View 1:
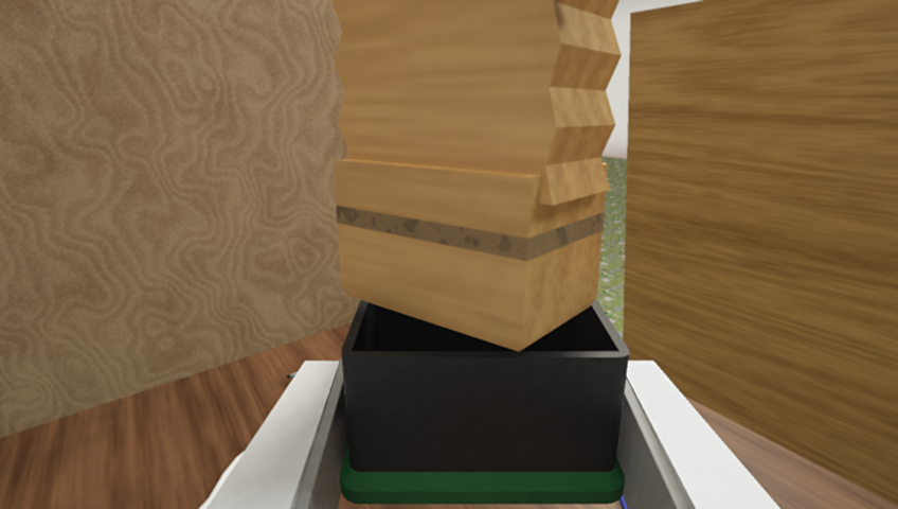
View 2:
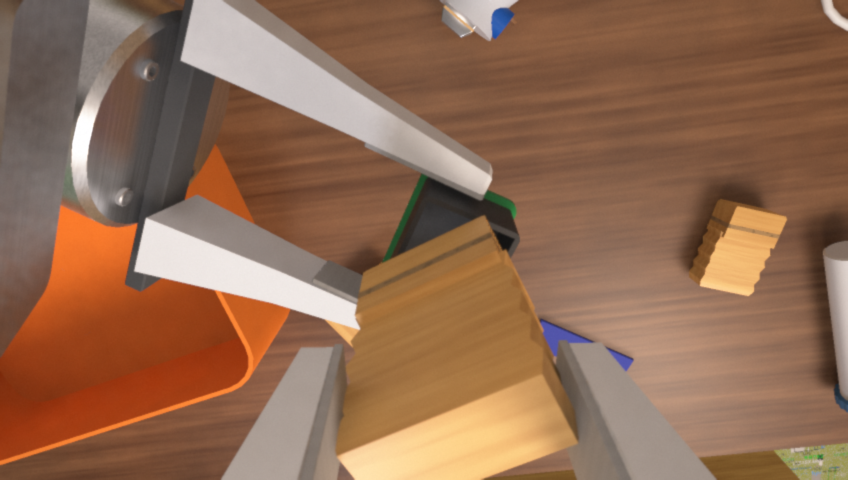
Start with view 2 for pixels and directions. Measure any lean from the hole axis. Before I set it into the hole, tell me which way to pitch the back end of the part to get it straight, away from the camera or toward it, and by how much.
Toward the camera by 2°
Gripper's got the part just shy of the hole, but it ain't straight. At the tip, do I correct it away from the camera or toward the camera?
Away
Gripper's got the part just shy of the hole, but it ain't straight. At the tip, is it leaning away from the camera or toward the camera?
Toward
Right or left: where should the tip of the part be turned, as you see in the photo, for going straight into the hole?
right
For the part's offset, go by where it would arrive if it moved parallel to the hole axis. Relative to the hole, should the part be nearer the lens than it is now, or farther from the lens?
Farther
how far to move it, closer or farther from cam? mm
farther, 2.6 mm
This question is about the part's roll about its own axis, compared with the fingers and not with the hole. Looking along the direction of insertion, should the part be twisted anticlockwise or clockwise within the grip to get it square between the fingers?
clockwise
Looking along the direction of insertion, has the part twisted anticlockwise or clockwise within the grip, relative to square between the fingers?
anticlockwise
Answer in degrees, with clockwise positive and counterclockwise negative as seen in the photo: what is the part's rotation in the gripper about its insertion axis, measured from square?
-27°
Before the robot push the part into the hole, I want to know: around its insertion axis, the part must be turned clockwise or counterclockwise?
Counterclockwise
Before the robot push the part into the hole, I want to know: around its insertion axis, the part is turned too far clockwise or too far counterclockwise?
Too far clockwise
